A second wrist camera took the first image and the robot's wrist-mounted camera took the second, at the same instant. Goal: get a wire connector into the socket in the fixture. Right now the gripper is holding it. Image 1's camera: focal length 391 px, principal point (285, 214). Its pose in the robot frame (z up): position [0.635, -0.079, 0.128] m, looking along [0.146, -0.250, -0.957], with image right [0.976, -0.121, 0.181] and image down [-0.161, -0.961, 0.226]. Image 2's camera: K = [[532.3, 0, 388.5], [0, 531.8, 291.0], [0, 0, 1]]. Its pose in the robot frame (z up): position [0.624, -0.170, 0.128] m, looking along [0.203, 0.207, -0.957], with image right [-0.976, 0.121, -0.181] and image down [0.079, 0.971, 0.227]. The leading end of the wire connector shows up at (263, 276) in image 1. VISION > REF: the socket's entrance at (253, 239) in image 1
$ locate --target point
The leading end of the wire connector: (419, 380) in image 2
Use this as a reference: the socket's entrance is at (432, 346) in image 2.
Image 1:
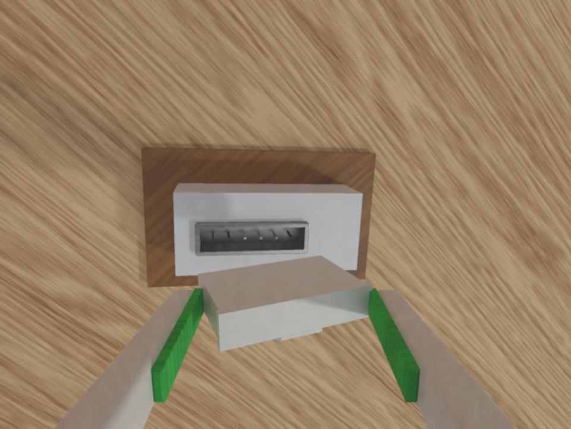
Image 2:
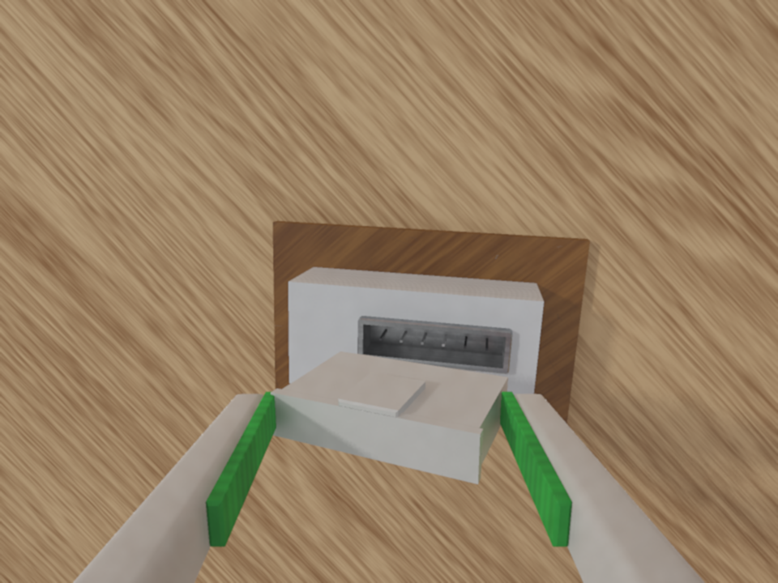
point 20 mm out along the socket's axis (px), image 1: (259, 257)
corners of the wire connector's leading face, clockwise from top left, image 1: (197, 273), (320, 254), (320, 279), (199, 301)
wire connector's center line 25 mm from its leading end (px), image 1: (299, 313)
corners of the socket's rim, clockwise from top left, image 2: (363, 324), (506, 337), (503, 368), (362, 354)
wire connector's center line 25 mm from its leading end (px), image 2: (370, 431)
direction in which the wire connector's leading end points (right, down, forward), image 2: [0.40, -0.21, 0.89]
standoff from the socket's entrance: 3.1 cm
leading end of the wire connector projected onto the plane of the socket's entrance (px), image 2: (433, 337)
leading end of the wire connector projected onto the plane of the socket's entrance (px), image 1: (252, 245)

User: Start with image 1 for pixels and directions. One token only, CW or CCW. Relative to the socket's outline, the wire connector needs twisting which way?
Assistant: CW

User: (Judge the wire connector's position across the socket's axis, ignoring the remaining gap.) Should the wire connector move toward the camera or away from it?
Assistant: toward

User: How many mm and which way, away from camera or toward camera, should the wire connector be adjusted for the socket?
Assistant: 2 mm toward the camera.

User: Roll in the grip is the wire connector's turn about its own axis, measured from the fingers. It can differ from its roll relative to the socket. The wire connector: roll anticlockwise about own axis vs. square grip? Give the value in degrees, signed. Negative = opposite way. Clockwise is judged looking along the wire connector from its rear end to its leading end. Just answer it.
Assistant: 0

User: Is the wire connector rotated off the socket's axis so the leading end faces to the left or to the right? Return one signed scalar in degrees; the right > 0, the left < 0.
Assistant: -13

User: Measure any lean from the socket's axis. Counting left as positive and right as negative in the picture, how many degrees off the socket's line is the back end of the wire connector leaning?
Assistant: -13°

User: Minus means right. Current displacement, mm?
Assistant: 1 mm

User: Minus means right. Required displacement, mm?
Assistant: -1 mm
